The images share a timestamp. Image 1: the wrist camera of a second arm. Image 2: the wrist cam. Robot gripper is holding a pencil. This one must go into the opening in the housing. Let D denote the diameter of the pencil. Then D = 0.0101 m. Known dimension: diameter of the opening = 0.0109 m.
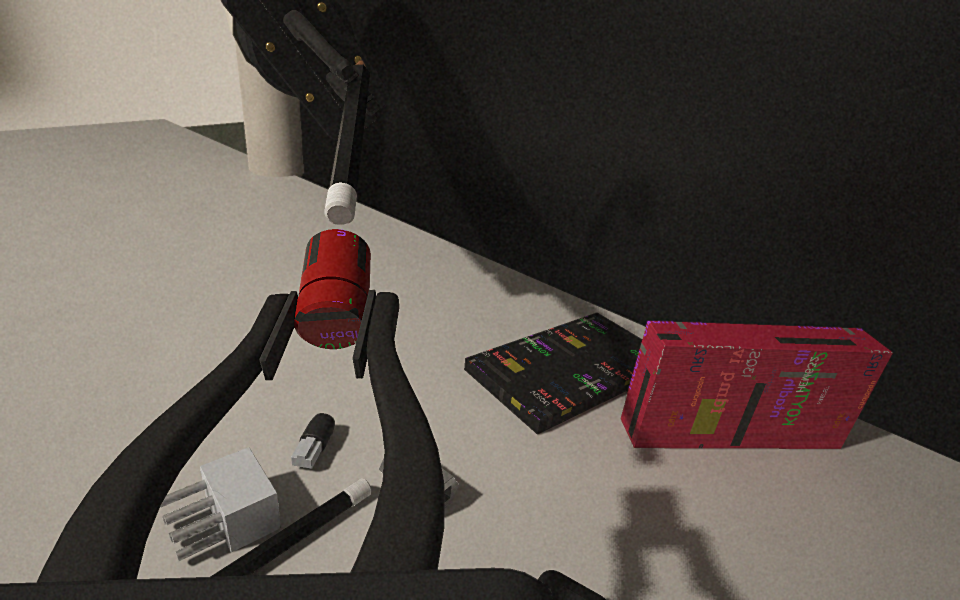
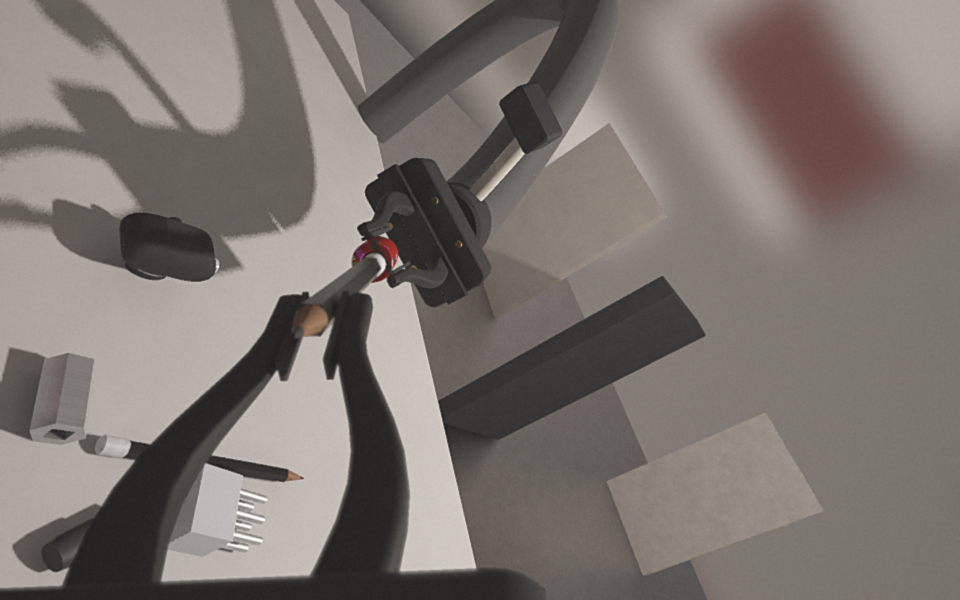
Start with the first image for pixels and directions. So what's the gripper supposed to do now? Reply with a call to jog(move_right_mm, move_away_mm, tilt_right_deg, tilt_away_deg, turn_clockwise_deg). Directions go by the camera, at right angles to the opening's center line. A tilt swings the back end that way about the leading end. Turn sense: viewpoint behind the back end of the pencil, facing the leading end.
jog(1.0, 3.4, -1, -1, 0)
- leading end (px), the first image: (339, 215)
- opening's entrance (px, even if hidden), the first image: (338, 253)
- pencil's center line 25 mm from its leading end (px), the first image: (345, 174)
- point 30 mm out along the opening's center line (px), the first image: (344, 198)
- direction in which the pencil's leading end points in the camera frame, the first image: [0.09, 0.71, -0.70]
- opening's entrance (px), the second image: (372, 262)
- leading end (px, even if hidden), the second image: (374, 263)
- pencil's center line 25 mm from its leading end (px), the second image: (366, 271)
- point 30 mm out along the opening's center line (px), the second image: (363, 271)
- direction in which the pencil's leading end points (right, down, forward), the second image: [-0.04, -0.19, 0.98]
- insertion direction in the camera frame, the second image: [-0.07, -0.20, 0.98]
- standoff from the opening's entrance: 15.5 mm
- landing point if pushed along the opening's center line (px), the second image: (378, 259)
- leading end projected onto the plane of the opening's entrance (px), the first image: (336, 244)
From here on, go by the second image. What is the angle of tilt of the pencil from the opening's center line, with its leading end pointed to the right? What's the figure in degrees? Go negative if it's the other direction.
1
